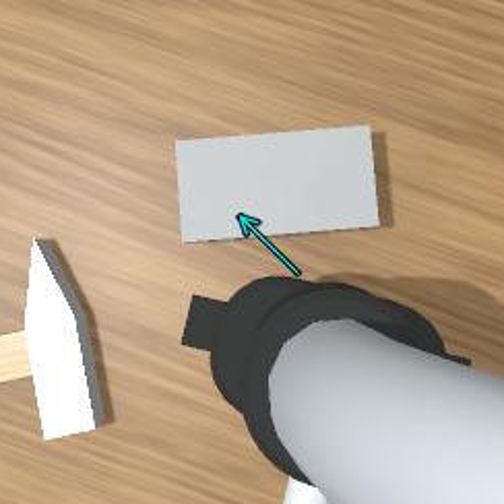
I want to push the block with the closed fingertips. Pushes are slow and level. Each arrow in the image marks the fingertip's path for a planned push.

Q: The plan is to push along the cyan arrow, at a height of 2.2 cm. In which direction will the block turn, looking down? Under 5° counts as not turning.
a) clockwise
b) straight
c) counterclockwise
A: a
